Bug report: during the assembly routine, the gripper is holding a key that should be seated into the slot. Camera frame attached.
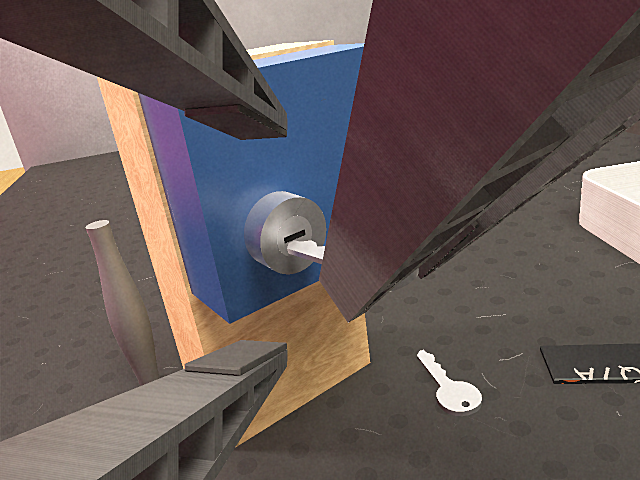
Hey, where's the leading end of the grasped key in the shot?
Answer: (292, 244)
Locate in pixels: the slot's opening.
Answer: (294, 236)
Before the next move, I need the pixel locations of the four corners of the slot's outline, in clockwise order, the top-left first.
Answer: (283, 237), (304, 229), (305, 235), (284, 243)
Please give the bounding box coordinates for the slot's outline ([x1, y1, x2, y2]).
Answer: [283, 229, 305, 243]
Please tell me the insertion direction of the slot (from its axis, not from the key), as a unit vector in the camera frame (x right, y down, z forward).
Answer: [-0.60, -0.25, 0.76]
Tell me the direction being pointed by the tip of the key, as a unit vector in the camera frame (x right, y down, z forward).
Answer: [-0.64, -0.17, 0.75]
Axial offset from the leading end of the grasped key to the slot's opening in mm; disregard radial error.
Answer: 2 mm
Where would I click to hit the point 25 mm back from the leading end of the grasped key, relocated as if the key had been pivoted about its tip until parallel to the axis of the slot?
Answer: (338, 265)
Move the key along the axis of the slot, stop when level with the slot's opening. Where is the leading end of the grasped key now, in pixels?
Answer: (289, 242)
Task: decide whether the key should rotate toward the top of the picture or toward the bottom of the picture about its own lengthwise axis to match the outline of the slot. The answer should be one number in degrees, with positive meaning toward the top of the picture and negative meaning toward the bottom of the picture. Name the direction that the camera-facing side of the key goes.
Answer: 2
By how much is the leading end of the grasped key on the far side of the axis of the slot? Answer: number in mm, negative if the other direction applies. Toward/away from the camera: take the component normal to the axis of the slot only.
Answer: -1
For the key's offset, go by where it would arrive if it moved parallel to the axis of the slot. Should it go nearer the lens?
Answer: No
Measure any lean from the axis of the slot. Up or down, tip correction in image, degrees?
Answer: Up 5°
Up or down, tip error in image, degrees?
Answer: Down 5°
